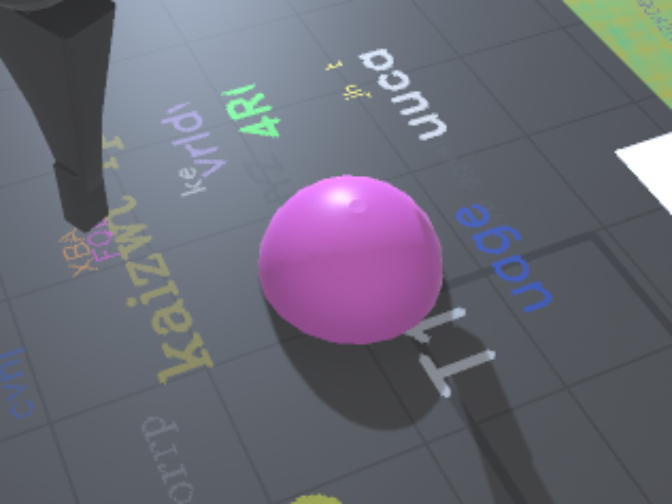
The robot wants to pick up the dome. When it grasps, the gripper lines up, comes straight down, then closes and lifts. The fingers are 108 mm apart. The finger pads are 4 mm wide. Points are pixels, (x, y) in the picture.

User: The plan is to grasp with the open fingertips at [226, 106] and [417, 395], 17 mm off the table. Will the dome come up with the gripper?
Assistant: No.
